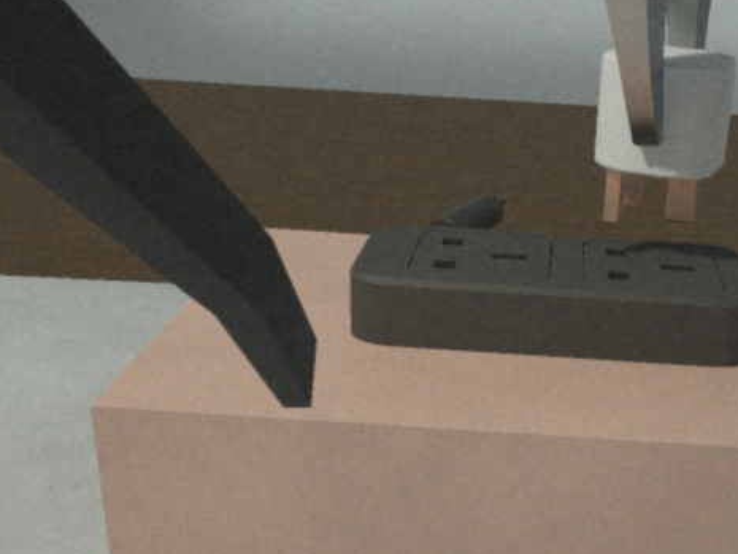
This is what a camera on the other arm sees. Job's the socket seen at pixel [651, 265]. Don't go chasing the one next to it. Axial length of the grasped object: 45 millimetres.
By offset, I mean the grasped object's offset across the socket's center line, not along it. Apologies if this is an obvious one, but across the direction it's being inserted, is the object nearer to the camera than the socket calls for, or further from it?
further
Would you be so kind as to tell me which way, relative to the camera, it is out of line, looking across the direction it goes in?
Away from the camera
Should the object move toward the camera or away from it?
toward
